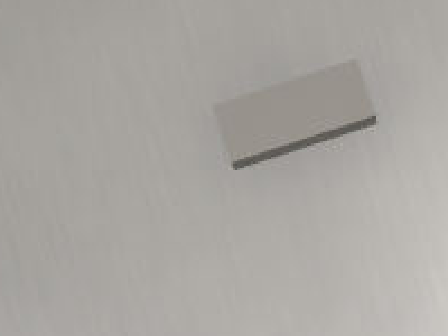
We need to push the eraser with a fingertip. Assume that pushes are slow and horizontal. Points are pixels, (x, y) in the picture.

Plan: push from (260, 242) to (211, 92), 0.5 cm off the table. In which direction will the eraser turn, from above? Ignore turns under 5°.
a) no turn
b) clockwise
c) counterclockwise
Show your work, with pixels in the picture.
In the picture, it goes mostly up.
The center of mass is at (295, 114).
The push's line passes left of the center of mass.
Pushing up, left of the center of mass, turns it clockwise.
Answer: b
